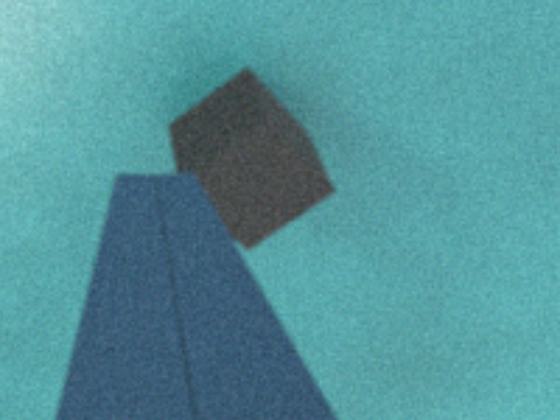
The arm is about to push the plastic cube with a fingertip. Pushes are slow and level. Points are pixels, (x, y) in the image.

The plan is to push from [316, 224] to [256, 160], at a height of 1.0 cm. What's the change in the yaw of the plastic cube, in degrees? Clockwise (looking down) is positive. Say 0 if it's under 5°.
0
